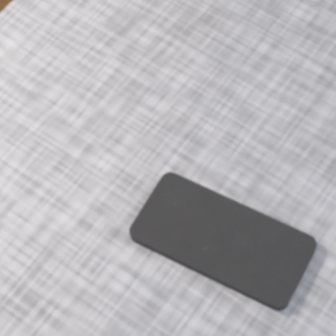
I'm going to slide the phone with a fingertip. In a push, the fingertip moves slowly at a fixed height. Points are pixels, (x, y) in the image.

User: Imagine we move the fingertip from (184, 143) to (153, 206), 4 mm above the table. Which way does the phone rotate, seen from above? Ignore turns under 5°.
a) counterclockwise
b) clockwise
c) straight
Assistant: a
